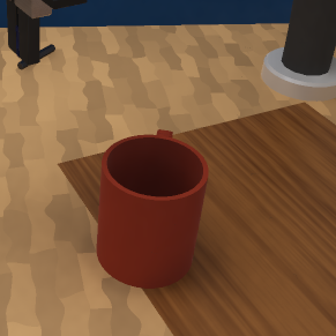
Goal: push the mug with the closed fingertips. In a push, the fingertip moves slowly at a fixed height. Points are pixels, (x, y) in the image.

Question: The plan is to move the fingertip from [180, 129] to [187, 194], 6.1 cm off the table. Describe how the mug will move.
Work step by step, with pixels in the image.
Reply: In the image, it goes mostly down.
The center of mass is at [150, 211]. Projected to the push's height, it's at [153, 183].
The push's line passes right of the center of mass.
Pushing down, right of the center of mass, turns it clockwise.
Answer: It slides, and turns clockwise by about 30° (seen from above).
